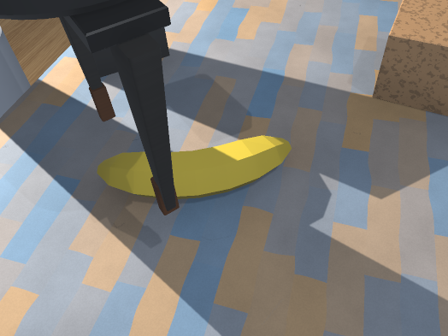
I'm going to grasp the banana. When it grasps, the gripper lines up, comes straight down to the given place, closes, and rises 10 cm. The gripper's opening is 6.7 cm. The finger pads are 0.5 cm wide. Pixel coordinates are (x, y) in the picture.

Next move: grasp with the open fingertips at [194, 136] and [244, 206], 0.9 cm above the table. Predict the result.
It's held firmly, and lifts cleanly.
